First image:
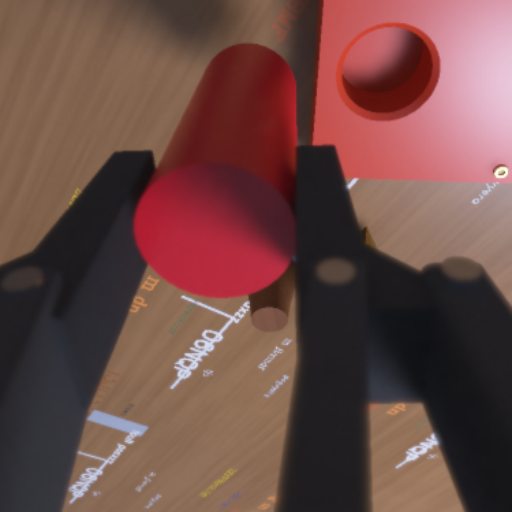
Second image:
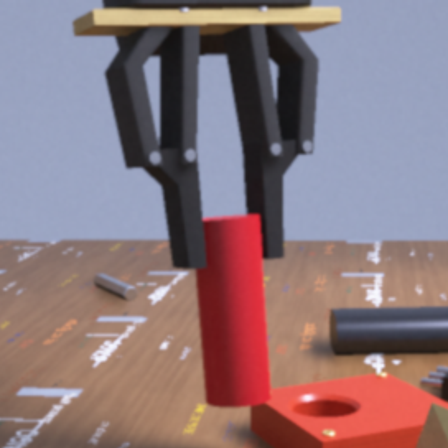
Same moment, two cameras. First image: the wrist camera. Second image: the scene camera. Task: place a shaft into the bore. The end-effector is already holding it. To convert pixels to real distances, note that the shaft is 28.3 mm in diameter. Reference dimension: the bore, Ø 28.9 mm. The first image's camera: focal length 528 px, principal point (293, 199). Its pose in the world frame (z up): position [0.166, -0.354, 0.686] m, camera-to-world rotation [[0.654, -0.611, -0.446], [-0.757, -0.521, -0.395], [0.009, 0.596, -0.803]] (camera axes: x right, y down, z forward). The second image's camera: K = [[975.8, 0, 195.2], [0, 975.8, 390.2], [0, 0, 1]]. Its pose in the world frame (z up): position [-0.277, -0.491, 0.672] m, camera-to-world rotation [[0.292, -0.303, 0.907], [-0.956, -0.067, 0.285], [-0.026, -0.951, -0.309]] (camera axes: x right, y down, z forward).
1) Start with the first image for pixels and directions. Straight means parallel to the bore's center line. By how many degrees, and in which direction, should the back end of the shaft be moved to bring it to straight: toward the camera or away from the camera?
6°, away from the camera
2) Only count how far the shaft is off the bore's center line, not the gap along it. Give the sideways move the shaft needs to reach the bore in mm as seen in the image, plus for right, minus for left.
+42.8 mm
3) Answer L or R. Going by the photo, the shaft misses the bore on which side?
L
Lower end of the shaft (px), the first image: (249, 90)
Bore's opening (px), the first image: (387, 74)
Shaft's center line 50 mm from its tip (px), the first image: (232, 165)
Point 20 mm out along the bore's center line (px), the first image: (398, 103)
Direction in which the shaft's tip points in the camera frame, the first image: [0.00, -0.50, 0.86]
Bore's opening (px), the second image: (324, 405)
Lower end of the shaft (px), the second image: (238, 399)
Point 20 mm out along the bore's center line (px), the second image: (324, 362)
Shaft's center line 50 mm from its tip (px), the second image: (229, 283)
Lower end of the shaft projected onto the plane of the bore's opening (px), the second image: (238, 421)
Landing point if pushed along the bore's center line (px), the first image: (251, 77)
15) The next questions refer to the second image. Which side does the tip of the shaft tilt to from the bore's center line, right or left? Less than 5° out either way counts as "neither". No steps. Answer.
neither
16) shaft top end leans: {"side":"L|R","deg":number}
{"side":"L","deg":4}
